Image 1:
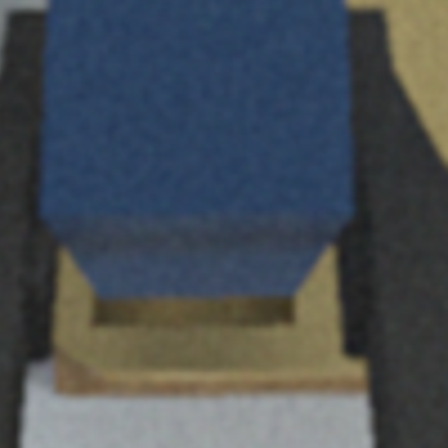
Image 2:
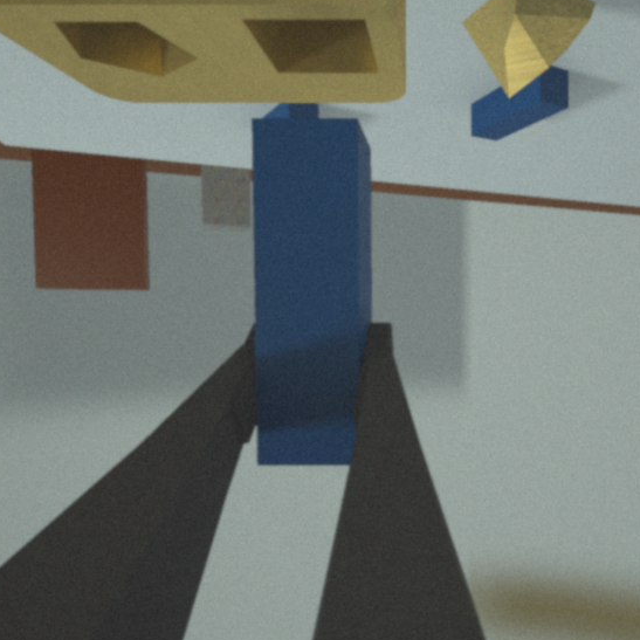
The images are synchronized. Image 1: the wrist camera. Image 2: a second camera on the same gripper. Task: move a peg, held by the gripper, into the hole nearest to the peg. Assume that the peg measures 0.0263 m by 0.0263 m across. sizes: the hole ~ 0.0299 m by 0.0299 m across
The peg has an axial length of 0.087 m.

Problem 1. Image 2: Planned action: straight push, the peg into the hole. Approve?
Yes. It's lined up and straight, so guide it straight in.
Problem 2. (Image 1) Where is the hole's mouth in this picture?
(193, 222)
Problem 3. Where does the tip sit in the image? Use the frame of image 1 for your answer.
(197, 197)
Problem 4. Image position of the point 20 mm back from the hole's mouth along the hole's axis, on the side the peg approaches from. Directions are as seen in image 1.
(193, 204)
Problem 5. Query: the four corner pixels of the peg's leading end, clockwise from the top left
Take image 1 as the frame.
(102, 101), (291, 100), (295, 295), (98, 298)
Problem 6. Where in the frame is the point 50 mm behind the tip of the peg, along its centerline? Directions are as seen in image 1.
(197, 134)
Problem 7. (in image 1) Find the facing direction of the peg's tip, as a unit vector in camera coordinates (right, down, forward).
[-0.04, 0.34, 0.94]
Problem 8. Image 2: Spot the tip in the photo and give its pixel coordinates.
(316, 134)
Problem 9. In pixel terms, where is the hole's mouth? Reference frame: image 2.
(317, 49)
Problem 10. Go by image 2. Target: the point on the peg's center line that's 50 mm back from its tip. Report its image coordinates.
(318, 318)
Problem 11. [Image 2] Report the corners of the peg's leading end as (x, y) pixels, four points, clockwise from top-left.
(251, 118), (357, 118), (371, 148), (282, 148)
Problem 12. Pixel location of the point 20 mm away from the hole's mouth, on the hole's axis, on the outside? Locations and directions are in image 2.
(318, 124)
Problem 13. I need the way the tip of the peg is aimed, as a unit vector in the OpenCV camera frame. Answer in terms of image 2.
[0.00, -1.00, -0.05]
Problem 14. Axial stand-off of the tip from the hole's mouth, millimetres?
22.6 mm
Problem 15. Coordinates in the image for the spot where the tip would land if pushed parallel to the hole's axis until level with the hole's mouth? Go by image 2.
(315, 50)
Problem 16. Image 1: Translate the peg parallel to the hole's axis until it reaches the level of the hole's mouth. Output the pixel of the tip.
(197, 217)
